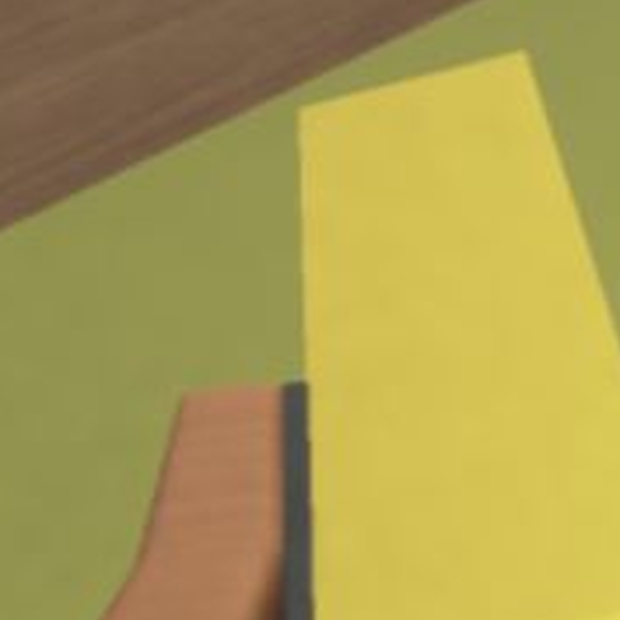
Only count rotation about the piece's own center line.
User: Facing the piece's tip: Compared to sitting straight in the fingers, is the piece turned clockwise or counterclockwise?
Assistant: Clockwise
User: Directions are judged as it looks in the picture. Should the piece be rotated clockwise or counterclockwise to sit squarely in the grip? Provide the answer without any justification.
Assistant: Clockwise
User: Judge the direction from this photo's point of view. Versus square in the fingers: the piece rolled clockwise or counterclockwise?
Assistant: Counterclockwise
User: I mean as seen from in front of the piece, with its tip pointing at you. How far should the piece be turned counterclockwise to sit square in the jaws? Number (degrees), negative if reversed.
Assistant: 8
